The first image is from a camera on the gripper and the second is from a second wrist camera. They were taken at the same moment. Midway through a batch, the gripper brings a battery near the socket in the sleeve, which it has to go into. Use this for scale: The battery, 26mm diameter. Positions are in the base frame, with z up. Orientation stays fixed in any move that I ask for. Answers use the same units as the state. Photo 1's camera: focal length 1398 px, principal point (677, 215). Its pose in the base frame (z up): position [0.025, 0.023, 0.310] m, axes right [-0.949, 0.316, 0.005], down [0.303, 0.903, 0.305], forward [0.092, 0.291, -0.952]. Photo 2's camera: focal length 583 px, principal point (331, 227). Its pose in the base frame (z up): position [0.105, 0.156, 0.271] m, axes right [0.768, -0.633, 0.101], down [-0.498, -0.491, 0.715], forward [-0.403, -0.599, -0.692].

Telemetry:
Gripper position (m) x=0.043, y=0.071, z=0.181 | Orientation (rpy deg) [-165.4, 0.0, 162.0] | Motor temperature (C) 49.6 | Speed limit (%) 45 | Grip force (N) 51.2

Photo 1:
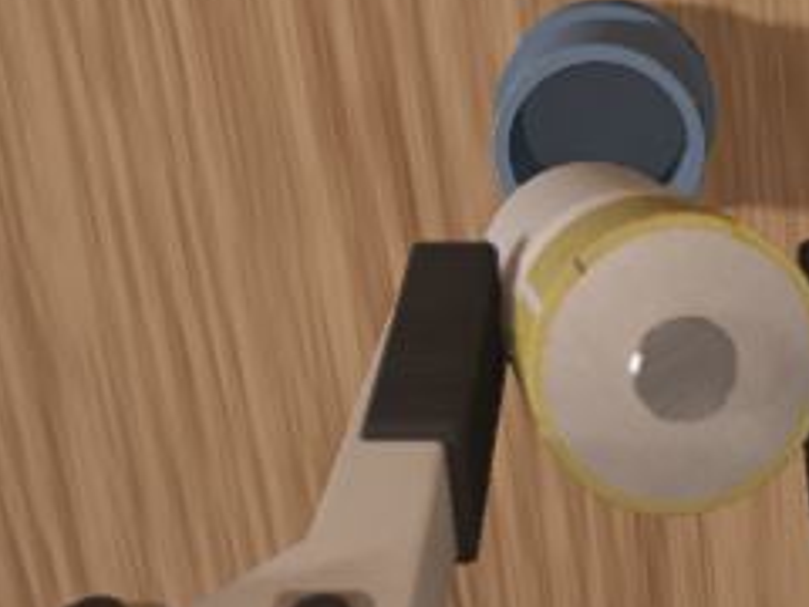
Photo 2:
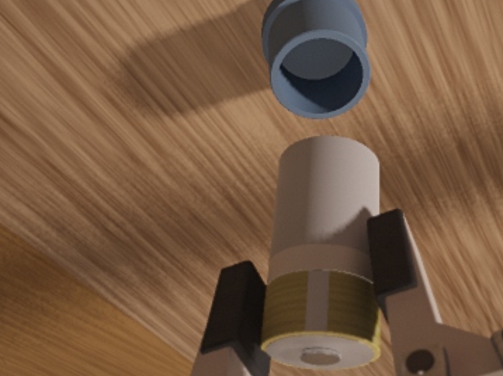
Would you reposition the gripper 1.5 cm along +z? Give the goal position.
x=0.043, y=0.071, z=0.196
